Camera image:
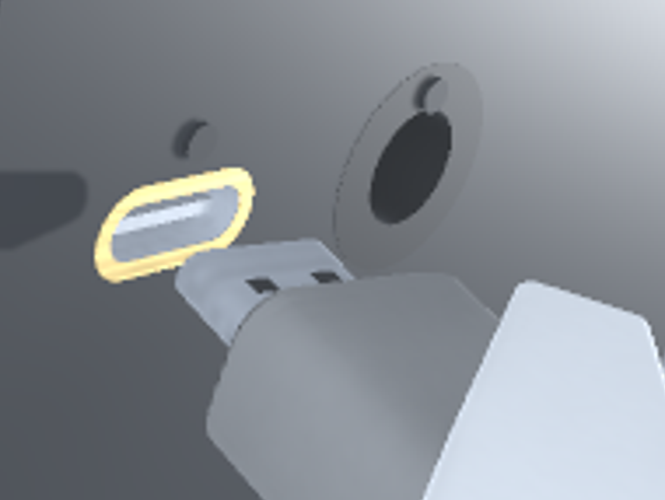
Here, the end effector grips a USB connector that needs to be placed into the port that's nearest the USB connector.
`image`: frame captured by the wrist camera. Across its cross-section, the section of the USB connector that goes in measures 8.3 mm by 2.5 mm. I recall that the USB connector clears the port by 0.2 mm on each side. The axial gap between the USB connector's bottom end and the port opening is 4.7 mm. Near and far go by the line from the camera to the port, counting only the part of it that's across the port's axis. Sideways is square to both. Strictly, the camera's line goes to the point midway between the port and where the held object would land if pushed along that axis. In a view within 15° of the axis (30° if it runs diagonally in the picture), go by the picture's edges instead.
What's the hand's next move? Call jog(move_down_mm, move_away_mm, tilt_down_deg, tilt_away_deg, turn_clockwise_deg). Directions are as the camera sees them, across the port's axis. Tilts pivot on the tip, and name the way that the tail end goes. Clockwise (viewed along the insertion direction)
jog(0.0, 0.0, -13, 8, 1)
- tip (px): [248, 263]
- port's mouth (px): [176, 222]
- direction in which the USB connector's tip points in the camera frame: [-0.64, -0.48, 0.59]
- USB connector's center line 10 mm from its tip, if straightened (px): [412, 356]
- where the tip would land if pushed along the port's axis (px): [175, 223]
